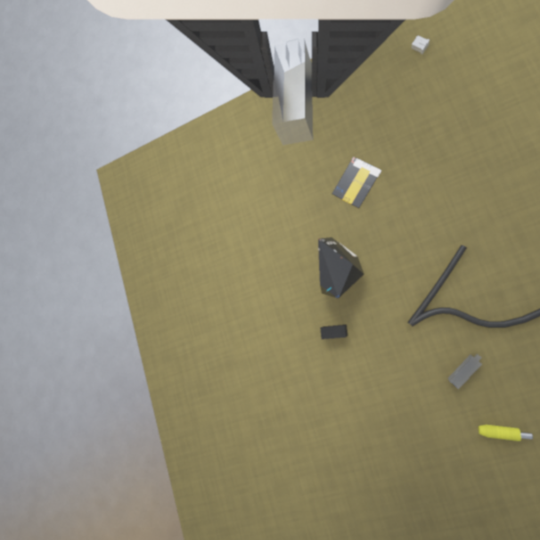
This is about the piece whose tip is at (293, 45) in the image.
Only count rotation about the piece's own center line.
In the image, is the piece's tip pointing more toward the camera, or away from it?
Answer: away
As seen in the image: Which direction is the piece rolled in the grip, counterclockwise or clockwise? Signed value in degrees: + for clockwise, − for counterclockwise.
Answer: -13.7
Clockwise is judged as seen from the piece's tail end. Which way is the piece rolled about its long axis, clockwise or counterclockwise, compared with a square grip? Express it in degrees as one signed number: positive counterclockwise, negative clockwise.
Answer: +13.7
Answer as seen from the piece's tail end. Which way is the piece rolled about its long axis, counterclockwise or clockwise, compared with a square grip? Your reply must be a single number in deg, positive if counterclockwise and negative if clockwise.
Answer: +13.7
